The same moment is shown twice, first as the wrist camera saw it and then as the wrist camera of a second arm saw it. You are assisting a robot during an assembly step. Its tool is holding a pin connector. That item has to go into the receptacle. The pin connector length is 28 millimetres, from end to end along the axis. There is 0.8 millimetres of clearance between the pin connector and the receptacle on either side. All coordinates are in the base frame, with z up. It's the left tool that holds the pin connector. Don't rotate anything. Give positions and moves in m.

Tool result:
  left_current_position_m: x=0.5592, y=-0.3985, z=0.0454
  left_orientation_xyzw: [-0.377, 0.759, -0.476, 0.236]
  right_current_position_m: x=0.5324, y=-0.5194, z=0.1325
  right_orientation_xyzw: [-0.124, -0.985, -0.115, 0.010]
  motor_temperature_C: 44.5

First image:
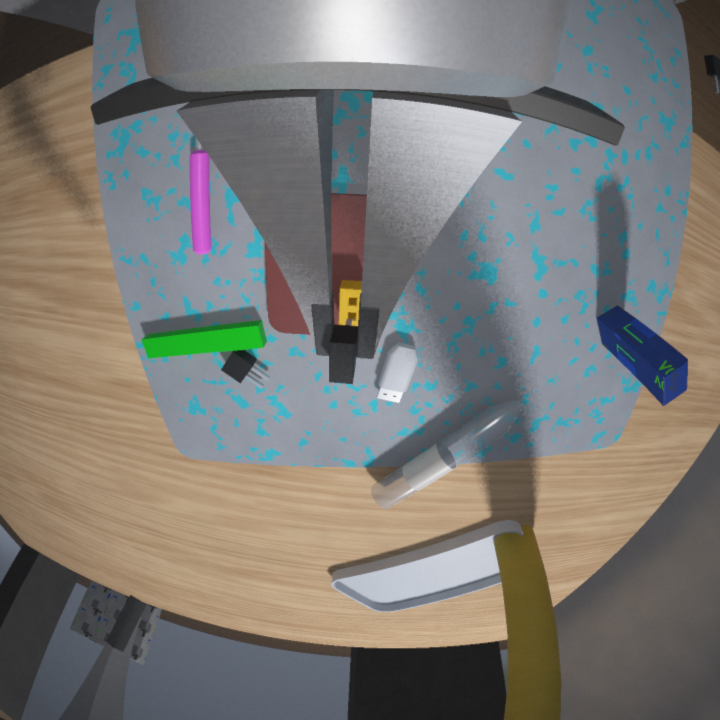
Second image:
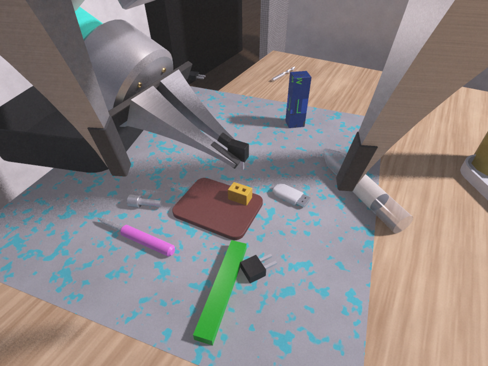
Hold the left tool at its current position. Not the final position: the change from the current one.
x=0.0000, y=0.0000, z=0.0000
